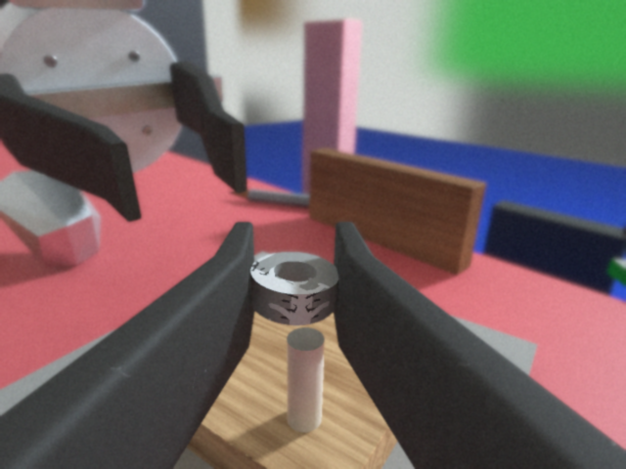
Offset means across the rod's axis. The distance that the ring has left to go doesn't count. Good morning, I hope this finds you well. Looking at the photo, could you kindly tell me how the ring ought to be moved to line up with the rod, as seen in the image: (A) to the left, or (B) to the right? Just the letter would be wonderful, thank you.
B

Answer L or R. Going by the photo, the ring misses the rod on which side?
L

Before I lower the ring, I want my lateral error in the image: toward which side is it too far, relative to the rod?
The left.

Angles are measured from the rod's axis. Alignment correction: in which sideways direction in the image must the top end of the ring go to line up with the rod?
Left

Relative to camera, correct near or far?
Near
